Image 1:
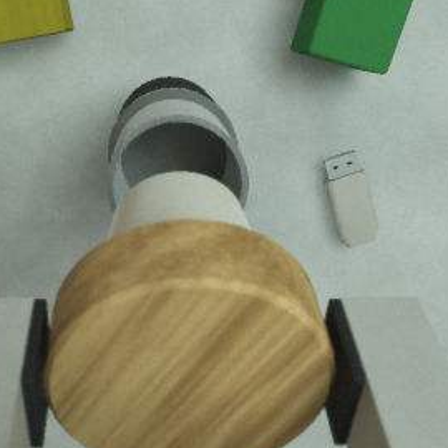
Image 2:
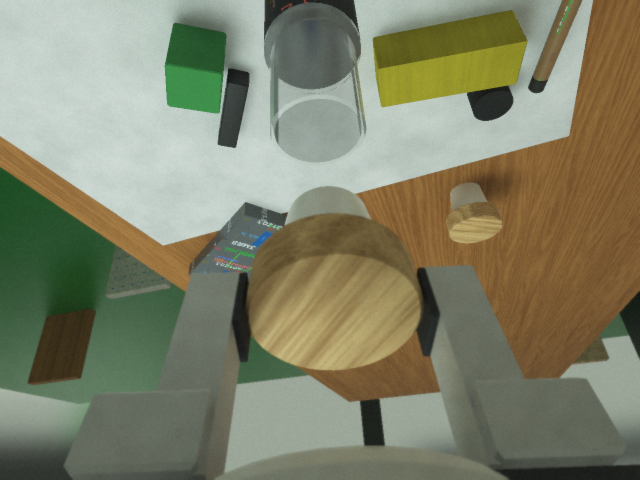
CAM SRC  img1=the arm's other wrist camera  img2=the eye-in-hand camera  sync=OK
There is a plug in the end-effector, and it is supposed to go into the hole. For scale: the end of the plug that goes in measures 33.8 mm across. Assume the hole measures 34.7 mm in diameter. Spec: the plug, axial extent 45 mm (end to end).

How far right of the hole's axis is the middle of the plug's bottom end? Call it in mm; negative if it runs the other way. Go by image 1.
-1.1
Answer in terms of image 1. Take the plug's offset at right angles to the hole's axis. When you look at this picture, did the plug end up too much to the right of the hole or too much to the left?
left
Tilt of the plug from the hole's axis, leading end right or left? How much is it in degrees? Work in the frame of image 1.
0.9 degrees left
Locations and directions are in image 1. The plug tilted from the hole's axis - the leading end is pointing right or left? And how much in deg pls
0.9 degrees left
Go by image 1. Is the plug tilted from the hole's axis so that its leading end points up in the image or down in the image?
Up
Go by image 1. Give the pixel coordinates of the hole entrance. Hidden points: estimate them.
(177, 186)
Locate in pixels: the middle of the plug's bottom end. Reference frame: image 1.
(178, 227)
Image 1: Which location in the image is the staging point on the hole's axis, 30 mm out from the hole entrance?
(181, 214)
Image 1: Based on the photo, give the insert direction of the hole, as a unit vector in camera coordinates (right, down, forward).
[-0.01, -0.29, 0.96]
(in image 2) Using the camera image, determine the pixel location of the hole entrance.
(318, 133)
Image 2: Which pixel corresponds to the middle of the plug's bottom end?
(327, 220)
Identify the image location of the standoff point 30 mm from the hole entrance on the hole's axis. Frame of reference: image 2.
(322, 194)
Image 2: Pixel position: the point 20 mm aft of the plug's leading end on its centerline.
(330, 258)
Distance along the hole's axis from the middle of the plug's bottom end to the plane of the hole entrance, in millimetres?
41.5 mm
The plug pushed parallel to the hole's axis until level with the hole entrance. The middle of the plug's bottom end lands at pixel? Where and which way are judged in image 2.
(321, 133)
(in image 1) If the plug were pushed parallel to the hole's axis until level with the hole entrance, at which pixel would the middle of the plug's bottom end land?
(173, 187)
